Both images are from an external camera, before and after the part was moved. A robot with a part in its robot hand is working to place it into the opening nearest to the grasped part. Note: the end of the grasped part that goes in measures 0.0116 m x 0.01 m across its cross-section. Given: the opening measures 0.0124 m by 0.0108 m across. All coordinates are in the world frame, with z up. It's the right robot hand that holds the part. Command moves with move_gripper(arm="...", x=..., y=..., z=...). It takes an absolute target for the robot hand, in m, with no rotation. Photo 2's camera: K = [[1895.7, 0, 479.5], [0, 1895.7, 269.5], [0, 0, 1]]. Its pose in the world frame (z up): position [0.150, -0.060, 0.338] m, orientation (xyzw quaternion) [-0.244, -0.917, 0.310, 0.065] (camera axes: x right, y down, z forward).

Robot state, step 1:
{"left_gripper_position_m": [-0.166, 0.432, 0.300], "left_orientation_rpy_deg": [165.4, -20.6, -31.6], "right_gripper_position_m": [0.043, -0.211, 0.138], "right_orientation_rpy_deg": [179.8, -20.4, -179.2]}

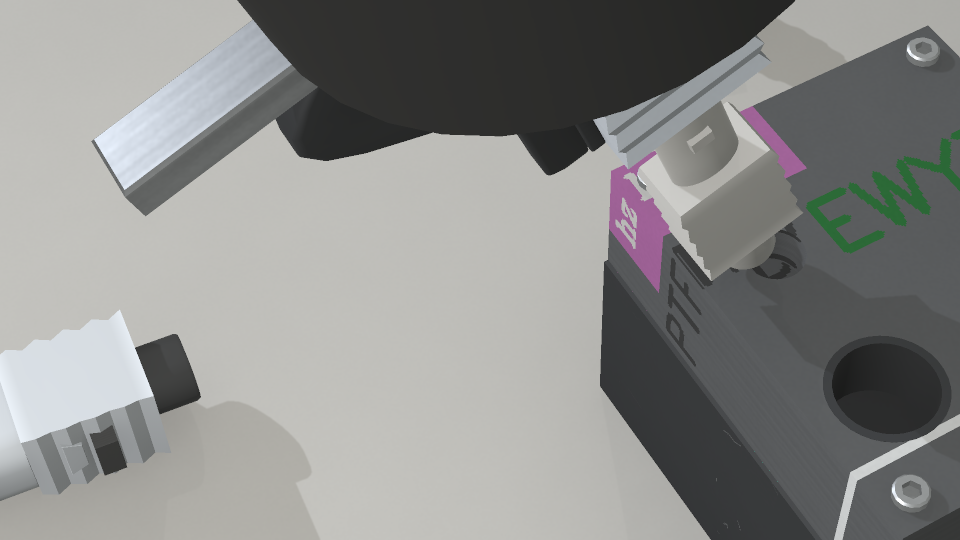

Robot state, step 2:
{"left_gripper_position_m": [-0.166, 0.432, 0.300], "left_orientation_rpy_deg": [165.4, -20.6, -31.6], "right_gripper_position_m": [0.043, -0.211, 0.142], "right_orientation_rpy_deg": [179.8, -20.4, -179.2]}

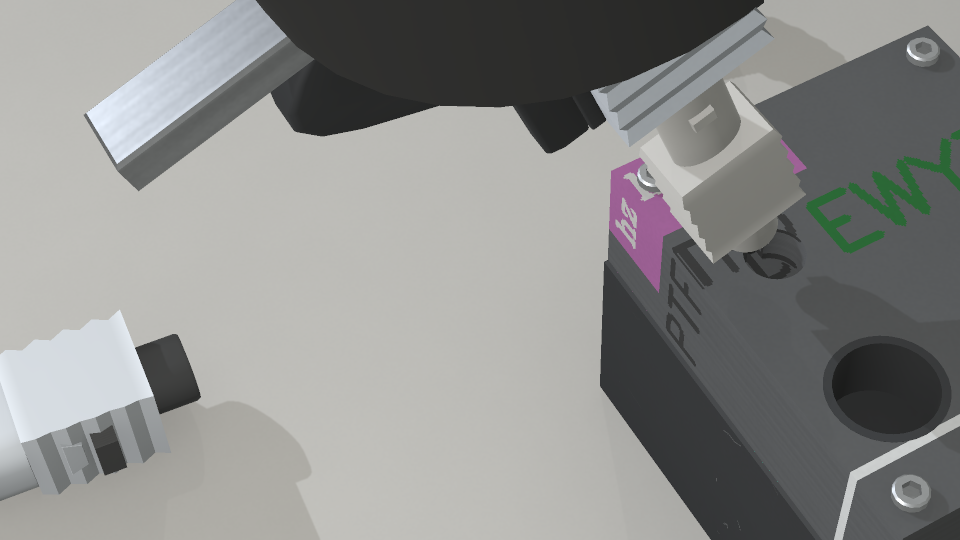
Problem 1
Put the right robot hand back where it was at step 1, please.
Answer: move_gripper(arm="right", x=0.043, y=-0.211, z=0.138)
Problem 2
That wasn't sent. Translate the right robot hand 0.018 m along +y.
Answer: move_gripper(arm="right", x=0.043, y=-0.193, z=0.142)
